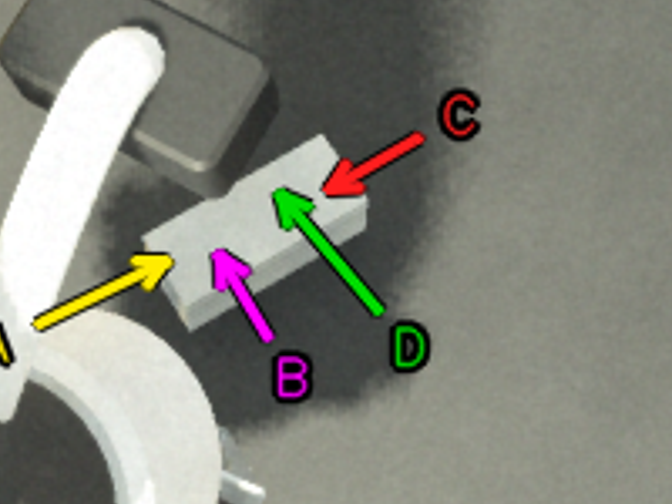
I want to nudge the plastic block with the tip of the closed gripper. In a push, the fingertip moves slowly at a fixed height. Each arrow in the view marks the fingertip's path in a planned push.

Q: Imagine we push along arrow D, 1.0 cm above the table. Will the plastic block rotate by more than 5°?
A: Yes.
